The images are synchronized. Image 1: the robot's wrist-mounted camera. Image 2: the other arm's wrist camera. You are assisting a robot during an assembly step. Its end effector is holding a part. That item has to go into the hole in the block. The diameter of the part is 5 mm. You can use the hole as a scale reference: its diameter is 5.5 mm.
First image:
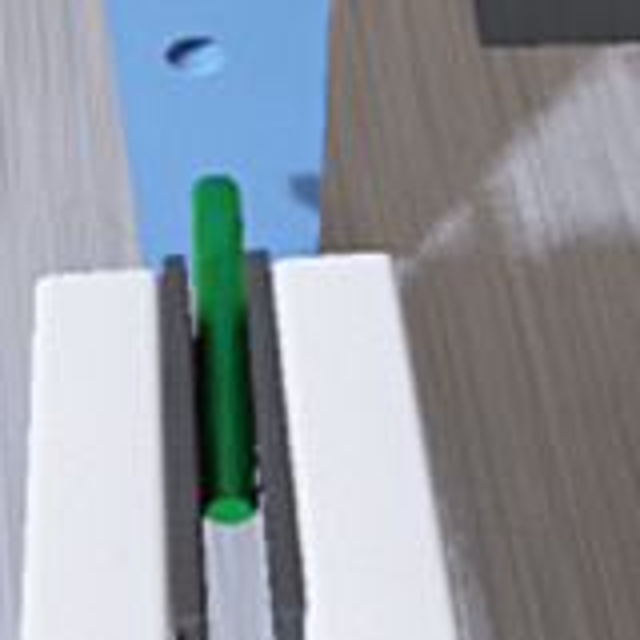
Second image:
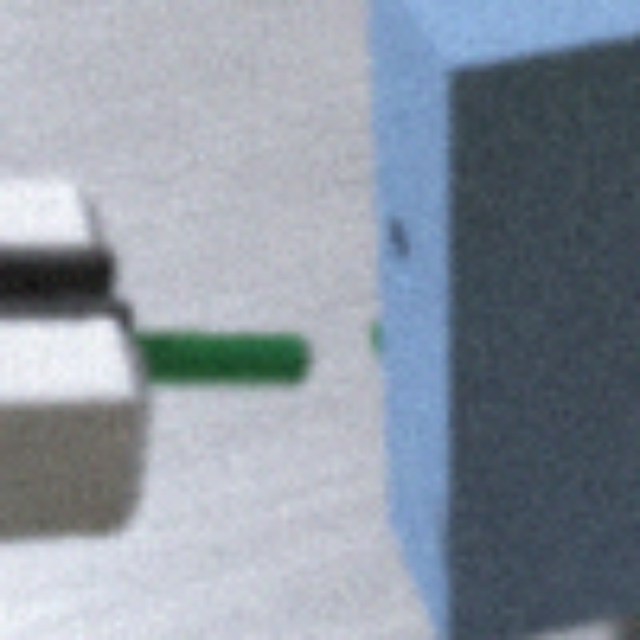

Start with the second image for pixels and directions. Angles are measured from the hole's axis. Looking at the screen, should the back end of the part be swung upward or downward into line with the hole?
downward
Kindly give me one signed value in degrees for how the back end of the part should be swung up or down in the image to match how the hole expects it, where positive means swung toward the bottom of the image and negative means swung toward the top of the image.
+12°
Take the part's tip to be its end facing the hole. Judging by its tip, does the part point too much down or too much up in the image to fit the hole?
down
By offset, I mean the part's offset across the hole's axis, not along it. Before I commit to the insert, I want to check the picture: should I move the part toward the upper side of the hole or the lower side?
Move it toward the upper side in the picture.
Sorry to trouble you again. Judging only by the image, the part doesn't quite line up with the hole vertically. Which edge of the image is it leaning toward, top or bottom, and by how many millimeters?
Bottom, 7.7 mm
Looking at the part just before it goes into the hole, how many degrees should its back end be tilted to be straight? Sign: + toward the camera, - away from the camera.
-9°
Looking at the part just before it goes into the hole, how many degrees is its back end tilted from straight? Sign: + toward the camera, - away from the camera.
+9°
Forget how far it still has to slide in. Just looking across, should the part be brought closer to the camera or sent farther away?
closer
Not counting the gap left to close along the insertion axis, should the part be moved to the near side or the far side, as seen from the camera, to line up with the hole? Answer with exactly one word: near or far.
near
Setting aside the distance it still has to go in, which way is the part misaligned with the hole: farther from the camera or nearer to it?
Farther
